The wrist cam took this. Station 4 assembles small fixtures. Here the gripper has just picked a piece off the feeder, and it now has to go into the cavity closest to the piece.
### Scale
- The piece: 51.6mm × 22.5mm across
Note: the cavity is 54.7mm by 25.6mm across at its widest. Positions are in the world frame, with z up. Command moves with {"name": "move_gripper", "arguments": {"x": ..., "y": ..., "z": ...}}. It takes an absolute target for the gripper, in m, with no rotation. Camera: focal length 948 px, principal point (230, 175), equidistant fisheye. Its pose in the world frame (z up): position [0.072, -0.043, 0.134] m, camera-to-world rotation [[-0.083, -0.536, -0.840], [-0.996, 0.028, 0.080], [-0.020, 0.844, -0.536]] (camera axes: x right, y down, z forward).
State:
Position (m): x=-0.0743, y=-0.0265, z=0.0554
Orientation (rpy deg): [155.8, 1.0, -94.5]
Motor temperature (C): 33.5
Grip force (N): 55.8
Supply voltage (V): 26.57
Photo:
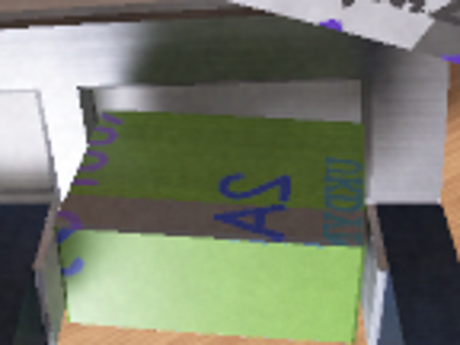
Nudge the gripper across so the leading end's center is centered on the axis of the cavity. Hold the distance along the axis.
{"name": "move_gripper", "arguments": {"x": -0.0721, "y": -0.0256, "z": 0.0545}}
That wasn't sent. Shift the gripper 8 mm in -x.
{"name": "move_gripper", "arguments": {"x": -0.0823, "y": -0.0265, "z": 0.0554}}
